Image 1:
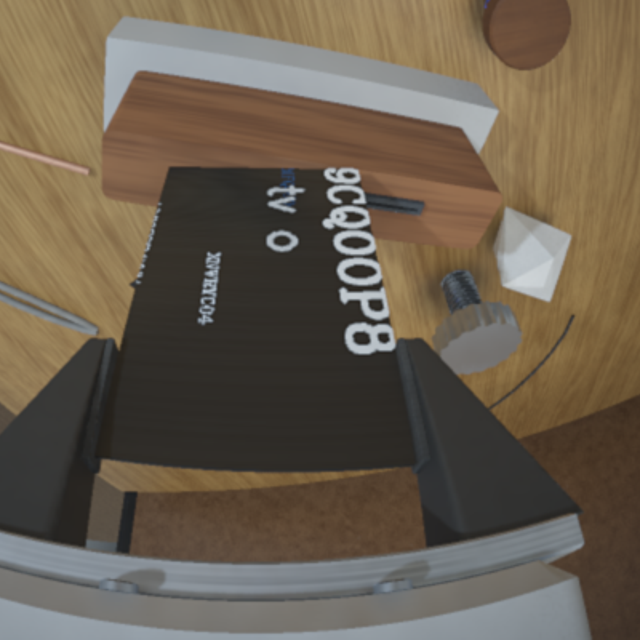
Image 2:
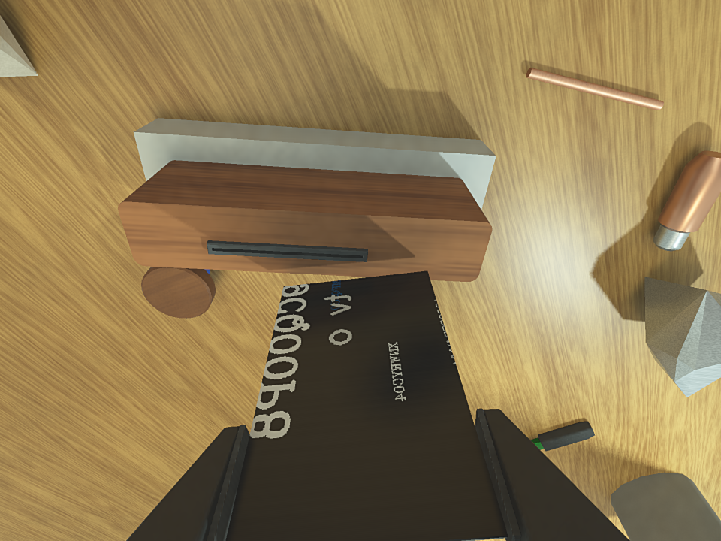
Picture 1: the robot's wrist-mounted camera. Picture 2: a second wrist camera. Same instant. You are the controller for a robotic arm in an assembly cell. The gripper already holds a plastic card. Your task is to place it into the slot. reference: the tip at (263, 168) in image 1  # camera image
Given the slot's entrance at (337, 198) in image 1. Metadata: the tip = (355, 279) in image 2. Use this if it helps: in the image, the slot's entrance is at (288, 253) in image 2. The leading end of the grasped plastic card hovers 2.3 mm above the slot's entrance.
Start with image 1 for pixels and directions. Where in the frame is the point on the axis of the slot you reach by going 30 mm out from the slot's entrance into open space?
(350, 271)
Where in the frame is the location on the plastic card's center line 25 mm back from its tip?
(261, 227)
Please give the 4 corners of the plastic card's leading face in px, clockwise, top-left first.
(173, 165), (352, 168), (352, 171), (174, 168)
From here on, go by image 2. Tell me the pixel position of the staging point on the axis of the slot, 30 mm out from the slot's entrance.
(273, 307)
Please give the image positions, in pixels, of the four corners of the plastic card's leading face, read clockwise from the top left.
(287, 285), (423, 270), (423, 272), (287, 287)
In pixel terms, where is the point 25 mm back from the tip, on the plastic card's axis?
(356, 325)
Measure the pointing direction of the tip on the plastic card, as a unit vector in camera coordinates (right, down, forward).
[-0.03, -0.57, 0.82]
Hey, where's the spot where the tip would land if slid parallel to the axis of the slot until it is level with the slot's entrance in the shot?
(355, 275)
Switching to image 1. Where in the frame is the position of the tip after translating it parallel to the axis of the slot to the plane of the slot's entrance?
(263, 164)
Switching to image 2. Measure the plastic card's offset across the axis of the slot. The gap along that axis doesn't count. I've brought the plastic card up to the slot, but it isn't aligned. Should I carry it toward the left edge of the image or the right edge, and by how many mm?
The left edge, 25 mm
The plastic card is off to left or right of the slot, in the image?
Right
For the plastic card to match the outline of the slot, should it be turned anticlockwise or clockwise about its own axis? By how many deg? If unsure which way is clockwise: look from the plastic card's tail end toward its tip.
clockwise, 10 degrees
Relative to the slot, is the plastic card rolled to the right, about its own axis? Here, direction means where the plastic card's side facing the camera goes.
no
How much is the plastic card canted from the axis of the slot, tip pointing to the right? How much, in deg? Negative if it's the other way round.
-1
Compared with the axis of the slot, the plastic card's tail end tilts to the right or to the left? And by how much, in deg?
right, 1 degree
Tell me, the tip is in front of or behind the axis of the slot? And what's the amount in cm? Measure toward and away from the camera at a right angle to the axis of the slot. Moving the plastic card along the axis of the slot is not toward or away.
behind, 0.6 cm
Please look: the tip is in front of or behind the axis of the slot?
behind
